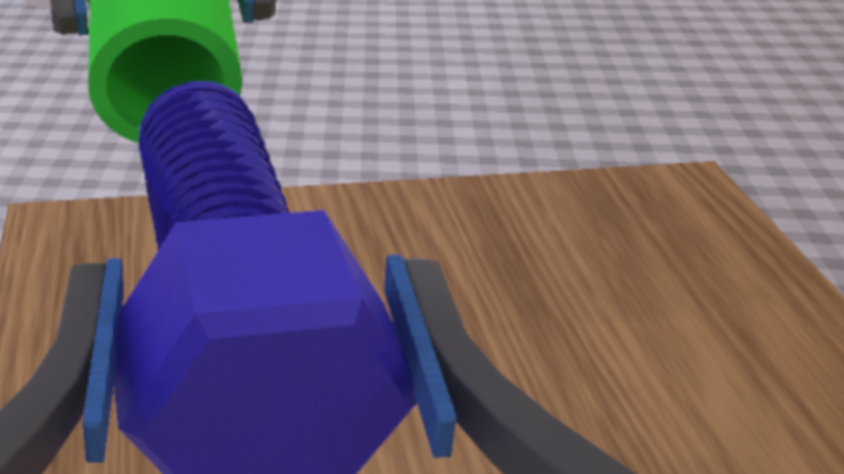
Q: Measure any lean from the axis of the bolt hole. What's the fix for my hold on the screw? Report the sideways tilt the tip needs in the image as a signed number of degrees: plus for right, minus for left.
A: 5°
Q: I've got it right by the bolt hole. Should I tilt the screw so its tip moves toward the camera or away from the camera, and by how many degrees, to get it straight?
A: Tip toward the camera, 7°
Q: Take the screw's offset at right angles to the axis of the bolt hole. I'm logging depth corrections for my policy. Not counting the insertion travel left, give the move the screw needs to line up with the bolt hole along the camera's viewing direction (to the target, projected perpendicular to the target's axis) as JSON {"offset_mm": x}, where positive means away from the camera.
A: {"offset_mm": -1.9}
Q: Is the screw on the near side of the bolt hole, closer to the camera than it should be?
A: No
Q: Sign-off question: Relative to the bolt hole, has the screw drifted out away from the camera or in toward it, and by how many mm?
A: Out away from the camera, 1.9 mm
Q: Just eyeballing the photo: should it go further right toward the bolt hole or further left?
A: It should go further left.
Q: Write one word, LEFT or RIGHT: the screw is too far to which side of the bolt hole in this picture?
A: RIGHT
